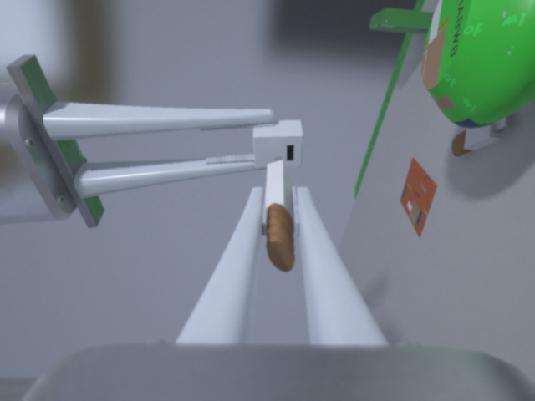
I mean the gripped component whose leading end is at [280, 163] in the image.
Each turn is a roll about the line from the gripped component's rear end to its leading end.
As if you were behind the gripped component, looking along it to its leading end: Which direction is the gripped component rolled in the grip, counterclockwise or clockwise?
Counterclockwise
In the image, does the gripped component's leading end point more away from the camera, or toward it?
Away
